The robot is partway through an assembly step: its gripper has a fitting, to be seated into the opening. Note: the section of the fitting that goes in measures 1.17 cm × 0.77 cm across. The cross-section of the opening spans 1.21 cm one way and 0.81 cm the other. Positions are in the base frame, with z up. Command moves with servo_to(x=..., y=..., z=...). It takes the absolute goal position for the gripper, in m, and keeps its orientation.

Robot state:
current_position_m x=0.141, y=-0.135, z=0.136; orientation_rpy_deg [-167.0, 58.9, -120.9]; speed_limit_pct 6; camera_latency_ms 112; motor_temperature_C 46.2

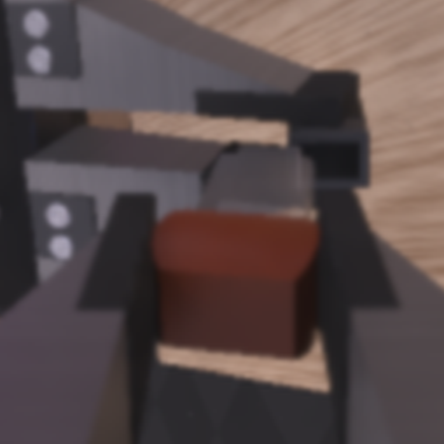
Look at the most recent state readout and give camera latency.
112 ms
